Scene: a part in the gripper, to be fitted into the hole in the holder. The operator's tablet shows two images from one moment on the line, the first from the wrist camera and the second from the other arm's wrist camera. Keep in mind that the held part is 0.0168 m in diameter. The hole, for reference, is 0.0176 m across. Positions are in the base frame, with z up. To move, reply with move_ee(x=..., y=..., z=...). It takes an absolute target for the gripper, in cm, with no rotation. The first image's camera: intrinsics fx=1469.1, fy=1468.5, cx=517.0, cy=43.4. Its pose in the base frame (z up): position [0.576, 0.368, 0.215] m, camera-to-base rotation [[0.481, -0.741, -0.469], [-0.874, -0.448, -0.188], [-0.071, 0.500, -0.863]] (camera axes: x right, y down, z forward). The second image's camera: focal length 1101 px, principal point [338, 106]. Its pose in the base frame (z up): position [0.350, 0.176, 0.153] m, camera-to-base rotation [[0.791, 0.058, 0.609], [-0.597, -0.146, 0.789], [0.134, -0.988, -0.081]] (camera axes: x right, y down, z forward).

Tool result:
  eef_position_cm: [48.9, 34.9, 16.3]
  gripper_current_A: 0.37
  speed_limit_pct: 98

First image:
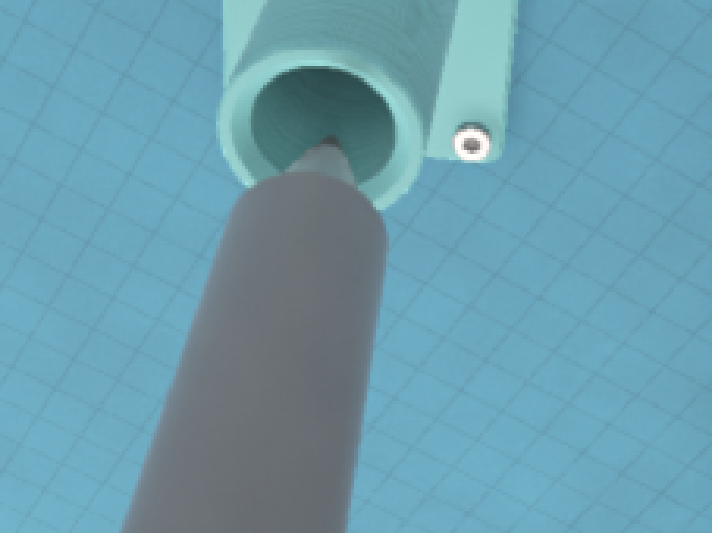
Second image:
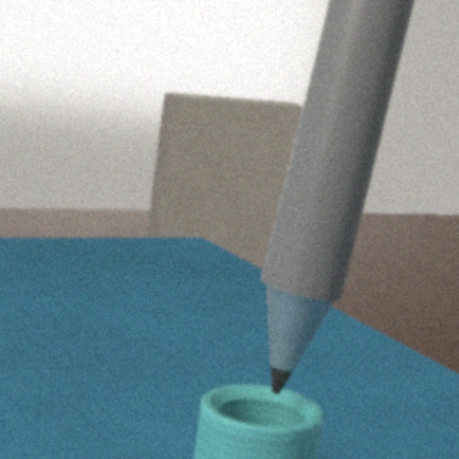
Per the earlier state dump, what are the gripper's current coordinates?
[48.9, 34.9, 16.3]
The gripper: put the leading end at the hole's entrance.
move_ee(x=48.7, y=35.0, z=16.0)
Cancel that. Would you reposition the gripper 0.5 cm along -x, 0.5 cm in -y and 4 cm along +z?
move_ee(x=48.4, y=34.4, z=20.3)
